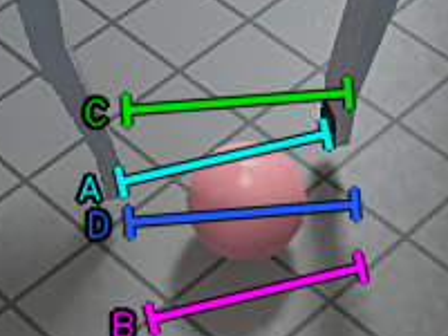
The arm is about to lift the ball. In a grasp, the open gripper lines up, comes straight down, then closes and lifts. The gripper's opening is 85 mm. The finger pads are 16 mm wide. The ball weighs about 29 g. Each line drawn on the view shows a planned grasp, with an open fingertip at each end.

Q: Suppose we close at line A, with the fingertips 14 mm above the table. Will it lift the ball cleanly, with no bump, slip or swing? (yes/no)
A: no
